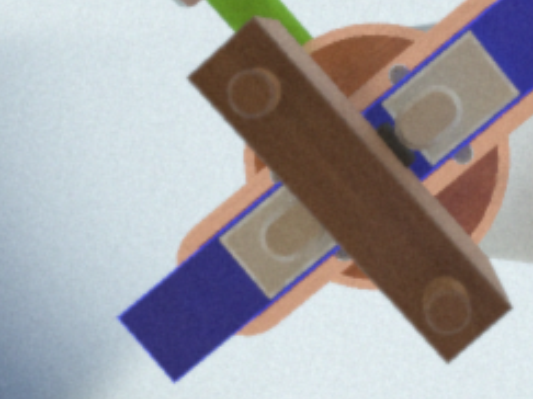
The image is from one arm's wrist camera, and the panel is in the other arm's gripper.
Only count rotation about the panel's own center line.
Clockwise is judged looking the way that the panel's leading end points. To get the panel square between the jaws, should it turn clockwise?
No
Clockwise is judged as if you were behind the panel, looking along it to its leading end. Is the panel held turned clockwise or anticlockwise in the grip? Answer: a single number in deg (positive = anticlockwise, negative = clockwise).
-2
